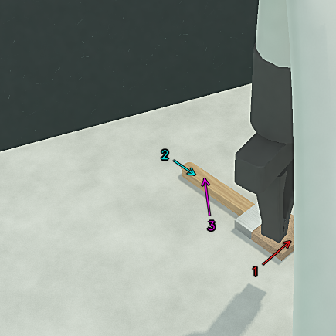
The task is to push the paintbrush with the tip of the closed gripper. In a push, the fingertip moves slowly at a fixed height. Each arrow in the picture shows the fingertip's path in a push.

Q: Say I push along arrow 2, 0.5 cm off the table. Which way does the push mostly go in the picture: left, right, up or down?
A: right

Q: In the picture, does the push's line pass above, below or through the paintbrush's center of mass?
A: Through it

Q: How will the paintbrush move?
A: It slides along with almost no turn.
